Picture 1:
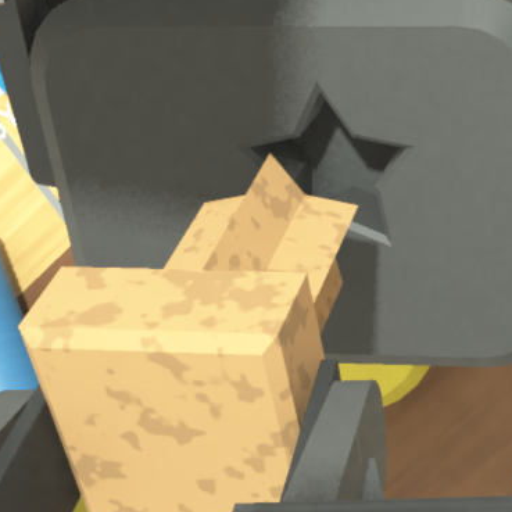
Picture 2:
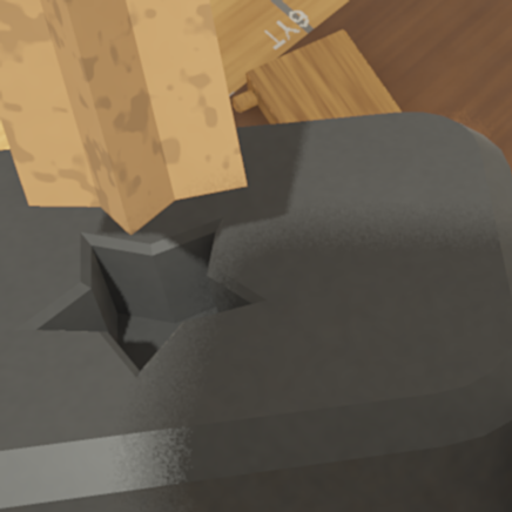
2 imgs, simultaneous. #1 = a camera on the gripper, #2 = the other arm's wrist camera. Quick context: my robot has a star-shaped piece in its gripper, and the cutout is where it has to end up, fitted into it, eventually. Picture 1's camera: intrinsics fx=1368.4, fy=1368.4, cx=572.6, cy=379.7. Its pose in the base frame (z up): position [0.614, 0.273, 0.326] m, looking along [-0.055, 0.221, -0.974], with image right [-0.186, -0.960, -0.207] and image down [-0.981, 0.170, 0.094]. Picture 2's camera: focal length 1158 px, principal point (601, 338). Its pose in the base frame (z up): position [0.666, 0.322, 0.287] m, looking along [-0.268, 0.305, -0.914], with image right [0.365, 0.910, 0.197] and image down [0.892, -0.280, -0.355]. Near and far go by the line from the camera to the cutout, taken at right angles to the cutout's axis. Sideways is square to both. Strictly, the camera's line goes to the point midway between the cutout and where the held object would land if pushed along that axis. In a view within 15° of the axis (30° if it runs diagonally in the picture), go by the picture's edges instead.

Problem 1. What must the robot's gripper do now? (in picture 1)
Tilt the star-shaped piece's tail end 8.3° up in the image, pivoting on its tip. Shift the star-shaped piece 1.7 mm right and 1.5 mm up in the image. Then guide it straight in.
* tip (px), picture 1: (285, 226)
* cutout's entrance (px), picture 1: (328, 174)
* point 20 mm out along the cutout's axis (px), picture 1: (262, 270)
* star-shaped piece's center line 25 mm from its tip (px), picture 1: (189, 411)
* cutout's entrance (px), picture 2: (146, 288)
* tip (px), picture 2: (143, 179)
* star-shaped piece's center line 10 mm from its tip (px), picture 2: (105, 35)
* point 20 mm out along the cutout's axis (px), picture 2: (57, 37)
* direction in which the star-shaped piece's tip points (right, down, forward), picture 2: [-0.01, 0.80, 0.60]
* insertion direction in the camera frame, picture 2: [-0.02, 0.70, 0.71]
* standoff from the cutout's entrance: 8.3 mm
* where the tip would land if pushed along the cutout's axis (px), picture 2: (173, 271)
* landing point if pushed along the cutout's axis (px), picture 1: (311, 189)

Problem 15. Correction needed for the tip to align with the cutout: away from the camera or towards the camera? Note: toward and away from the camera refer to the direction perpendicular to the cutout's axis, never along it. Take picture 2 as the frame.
towards
